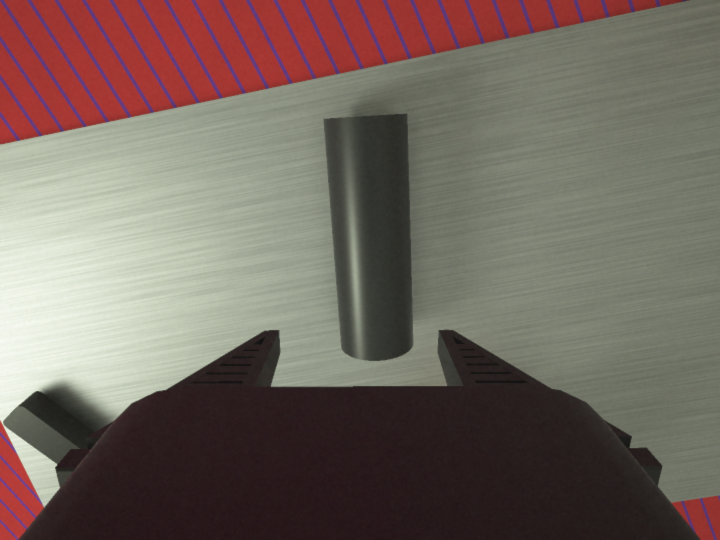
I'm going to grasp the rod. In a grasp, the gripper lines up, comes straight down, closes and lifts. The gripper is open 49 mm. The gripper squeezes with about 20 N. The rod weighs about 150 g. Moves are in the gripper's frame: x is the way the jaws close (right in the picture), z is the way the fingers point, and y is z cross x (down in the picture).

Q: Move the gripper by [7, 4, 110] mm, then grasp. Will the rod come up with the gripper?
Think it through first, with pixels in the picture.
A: Open fingertips: [325, 256] and [417, 255]
Their height above the table: 24 mm
Way in: clear.
The fingers overlap it by 17 mm from their tips.
Width at the pads: 40 mm
Once gripped, the pads press on it about 10° from head-on.
Weight: about 150 g
Center of mass: [371, 238], 9 mm horizontally from the middle of where it's gripped
The pads can hold that.
Answer: Yes.
